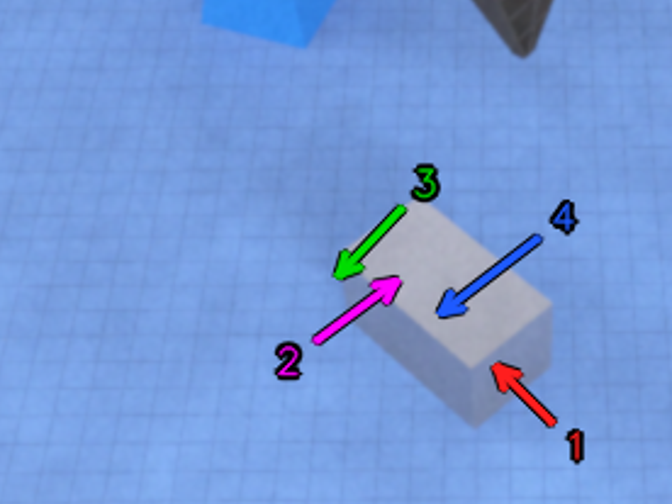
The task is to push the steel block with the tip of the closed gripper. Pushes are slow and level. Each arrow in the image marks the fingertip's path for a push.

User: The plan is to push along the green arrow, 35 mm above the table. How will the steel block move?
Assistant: It slides, and turns counterclockwise by about 5° (seen from above).
